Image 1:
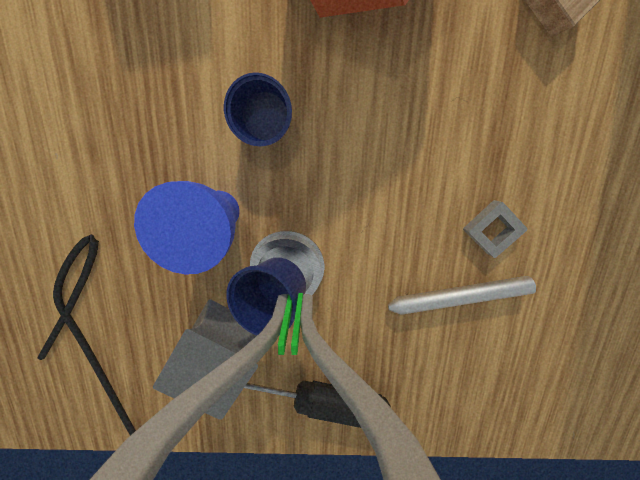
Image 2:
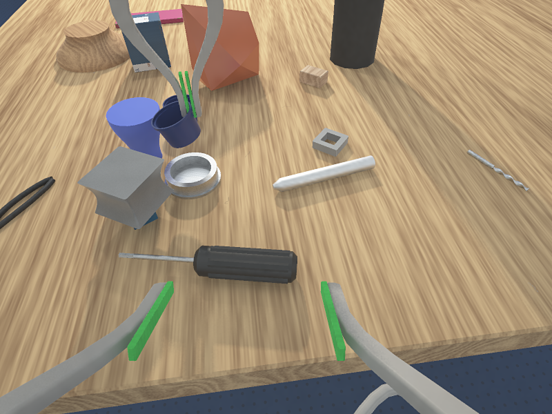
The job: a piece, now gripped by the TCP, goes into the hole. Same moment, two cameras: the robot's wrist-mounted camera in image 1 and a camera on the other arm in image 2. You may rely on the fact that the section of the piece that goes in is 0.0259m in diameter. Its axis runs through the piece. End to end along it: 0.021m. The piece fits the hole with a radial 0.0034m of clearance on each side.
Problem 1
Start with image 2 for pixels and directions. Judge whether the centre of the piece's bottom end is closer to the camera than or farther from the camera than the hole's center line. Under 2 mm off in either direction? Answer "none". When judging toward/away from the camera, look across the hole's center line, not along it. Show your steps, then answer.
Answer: Image 2: leading end at (185, 136), hole at (190, 168)
Image 1: leading end at (280, 282), hole at (285, 273)
Let g be the gap along the axis, d the offset away from image 2's camera, and s the offset to the right in image 2
s ≈ 2.1 mm
In image 2 it looks 24.8 mm out along the axis: 0.77 g + 0.64 d = 24.8
In image 1 it looks 4.9 mm out along the axis: 0.41 g - 0.82 d - 0.4 s = 4.9
Solving: g = 26.9 mm, d = 6.4 mm
So: farther
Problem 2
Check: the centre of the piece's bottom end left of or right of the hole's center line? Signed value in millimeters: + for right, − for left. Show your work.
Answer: Leading end at (185, 136), hole at (190, 168)
Gap along the axis ≈ 26.9 mm
Pushed straight in, it lands at (192, 163)
Its miss has a component of 2.7 px right
Scale that way ≈ 1.26 px/mm
Offset = 2.7 / 1.26 = 2.1 mm
So: 2.1
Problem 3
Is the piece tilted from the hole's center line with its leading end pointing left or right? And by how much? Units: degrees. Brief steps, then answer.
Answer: Leading end at (185, 136)
20 mm back along its center line: (171, 115)
If it were straight, that would be at (179, 113)
The difference has a component of 8.3 px left
At about 1.42 px/mm, that's 8.3 / 1.42 = 5.8 mm
Its tail end leans asin(5.8 / 20) = 17° that way, so its leading end points right
So: 17° right
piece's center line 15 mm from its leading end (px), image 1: (266, 297)
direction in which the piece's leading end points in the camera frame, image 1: [0.29, -0.25, 0.92]
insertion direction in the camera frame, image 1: [0.00, -0.27, 0.96]
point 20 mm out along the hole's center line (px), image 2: (185, 149)
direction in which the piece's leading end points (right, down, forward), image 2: [0.31, 0.61, 0.73]
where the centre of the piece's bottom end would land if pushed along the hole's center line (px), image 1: (286, 262)
